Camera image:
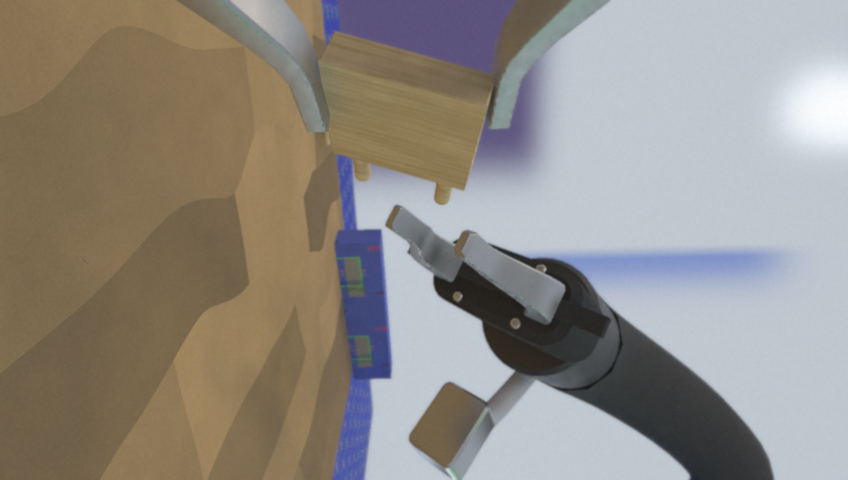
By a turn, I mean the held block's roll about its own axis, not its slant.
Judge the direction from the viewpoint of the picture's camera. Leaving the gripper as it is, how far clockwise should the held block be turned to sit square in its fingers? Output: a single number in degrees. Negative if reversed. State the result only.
-18
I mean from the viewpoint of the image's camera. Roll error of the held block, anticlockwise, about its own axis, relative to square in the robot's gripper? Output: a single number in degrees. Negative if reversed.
-18
